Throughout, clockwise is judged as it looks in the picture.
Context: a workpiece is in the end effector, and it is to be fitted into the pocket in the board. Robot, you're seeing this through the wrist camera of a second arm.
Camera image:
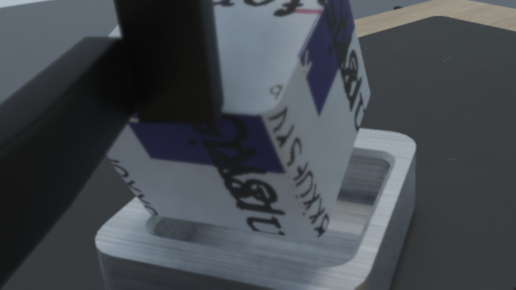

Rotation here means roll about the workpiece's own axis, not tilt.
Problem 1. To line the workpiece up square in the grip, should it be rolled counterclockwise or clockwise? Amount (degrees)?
counterclockwise, 14.4°
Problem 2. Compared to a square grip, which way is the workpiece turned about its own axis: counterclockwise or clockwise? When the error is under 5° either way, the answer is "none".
clockwise
